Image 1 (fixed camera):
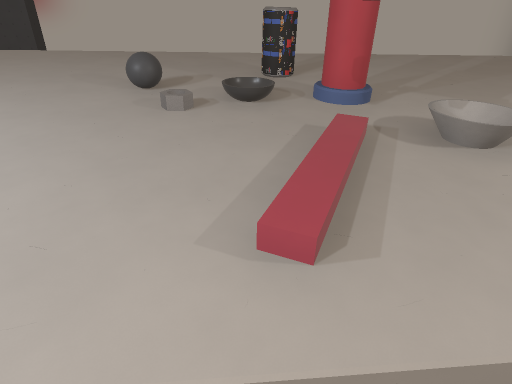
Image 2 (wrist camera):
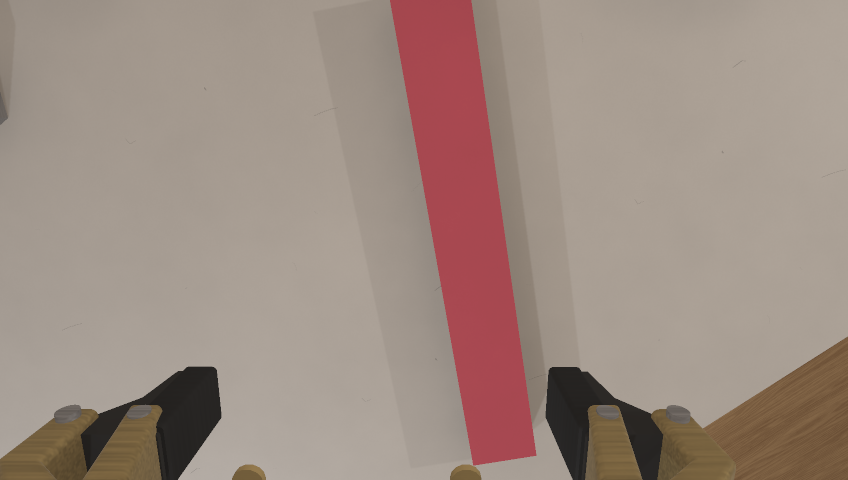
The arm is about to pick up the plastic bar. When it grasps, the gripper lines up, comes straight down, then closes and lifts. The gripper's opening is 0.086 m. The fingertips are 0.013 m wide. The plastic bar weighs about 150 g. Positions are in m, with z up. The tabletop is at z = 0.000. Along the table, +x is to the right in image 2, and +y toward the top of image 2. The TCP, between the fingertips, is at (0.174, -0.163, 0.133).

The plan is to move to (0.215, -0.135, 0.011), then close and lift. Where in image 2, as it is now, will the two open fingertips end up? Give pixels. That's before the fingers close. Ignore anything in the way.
(398, 210) and (568, 210)

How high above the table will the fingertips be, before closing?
0.011 m

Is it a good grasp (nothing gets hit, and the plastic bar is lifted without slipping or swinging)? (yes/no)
yes

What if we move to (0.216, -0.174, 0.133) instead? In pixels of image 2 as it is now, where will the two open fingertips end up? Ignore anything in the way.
(381, 428) and (700, 428)

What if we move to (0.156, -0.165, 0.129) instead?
(161, 391) and (475, 392)
